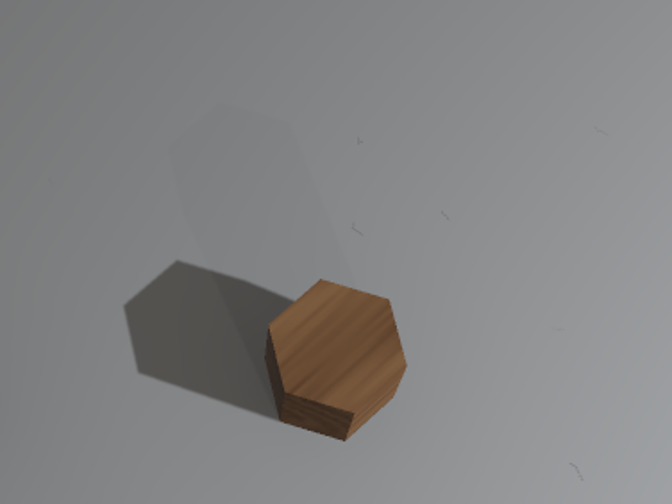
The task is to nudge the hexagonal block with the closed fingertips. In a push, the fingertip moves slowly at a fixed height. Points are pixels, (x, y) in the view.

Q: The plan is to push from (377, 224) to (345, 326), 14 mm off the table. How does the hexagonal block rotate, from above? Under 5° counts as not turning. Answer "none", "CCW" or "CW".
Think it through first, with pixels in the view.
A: In the view, it goes mostly down.
The center of mass is at (333, 362).
The push's line passes through the center of mass.
Pushing down, through the center of mass, slides it with almost no turn.
Answer: none
